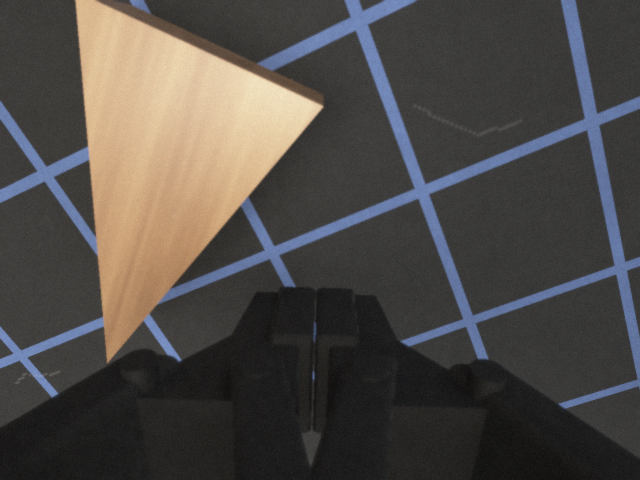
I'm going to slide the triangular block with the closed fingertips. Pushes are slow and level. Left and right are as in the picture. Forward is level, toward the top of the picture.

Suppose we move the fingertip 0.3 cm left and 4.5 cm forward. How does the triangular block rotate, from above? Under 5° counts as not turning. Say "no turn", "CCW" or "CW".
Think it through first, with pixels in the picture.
The push goes from (314, 331) to (294, 78).
In the picture, it goes mostly up.
The center of mass is at (183, 163). Projected to the push's height, it's at (174, 170).
The push's line passes right of the center of mass.
Pushing up, right of the center of mass, turns it counterclockwise.
Answer: CCW
